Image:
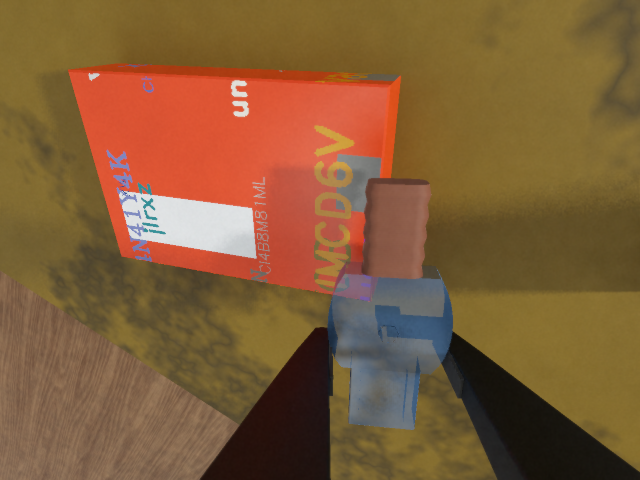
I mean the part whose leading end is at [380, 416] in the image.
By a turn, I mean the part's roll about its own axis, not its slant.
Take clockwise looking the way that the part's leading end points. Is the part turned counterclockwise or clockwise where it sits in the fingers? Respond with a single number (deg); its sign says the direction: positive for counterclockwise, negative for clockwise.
-6
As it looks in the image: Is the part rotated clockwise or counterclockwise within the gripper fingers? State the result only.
Clockwise
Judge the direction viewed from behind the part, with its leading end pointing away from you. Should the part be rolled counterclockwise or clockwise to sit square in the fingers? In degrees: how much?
Counterclockwise, 6°
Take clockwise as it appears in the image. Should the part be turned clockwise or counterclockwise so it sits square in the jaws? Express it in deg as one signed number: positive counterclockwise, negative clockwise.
6
